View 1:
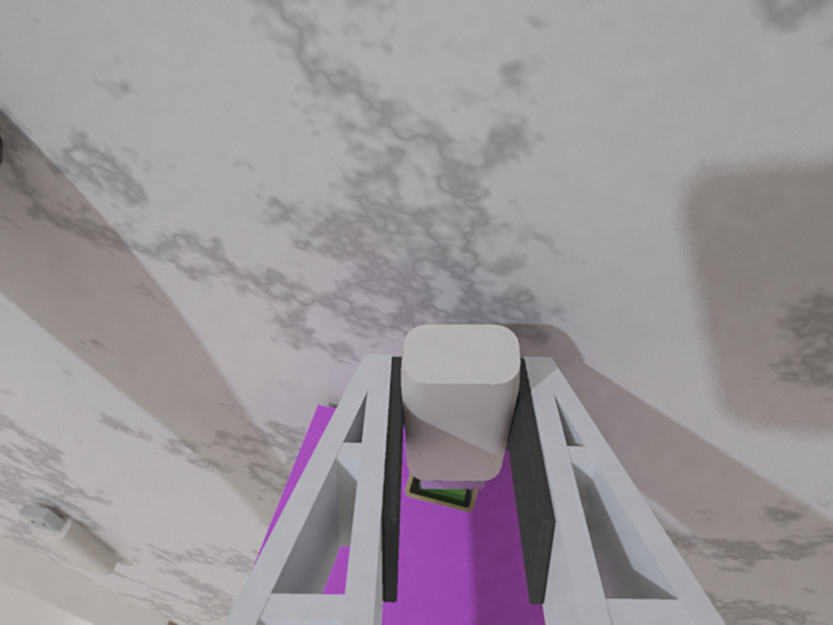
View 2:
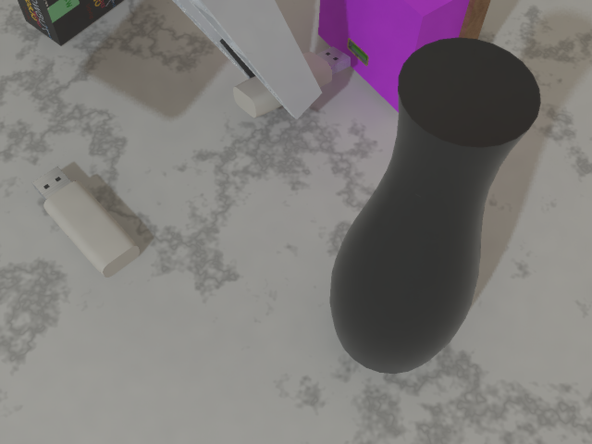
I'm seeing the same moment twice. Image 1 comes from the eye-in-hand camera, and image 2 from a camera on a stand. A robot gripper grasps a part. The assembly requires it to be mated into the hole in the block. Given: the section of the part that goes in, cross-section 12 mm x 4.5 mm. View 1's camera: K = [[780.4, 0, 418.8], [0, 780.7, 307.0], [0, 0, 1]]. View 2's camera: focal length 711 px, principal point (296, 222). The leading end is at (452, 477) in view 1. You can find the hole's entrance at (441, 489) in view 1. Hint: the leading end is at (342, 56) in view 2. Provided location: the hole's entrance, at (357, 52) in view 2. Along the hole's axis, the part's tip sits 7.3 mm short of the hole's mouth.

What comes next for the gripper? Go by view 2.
Tilt the part's back end 3° toward the bottom of the picture and 4° away from the viewer, pivoting on its leading end. Twist it 15° clockwise, as seen from its back end. Shift the part 1.8 mm toward the bottom of the picture and 0.9 mm toward the viewer. Then guide it straight in.
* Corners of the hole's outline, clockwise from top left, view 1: (415, 470), (474, 485), (469, 508), (408, 492)
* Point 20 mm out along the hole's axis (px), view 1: (445, 444)
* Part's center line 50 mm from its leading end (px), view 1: (461, 357)
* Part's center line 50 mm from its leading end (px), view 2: (247, 101)
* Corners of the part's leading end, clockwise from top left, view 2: (333, 45), (351, 57), (351, 66), (333, 55)
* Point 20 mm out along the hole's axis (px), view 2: (321, 72)
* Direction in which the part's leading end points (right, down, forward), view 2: [0.80, -0.46, 0.40]
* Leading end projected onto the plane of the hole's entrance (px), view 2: (355, 48)
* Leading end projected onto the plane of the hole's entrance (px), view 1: (450, 493)
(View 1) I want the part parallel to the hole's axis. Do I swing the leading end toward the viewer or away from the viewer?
Toward
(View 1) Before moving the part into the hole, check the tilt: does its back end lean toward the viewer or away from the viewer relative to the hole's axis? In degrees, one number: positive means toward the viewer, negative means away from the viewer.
5
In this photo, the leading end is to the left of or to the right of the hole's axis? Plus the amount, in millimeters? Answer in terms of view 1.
Right, 1.9 mm
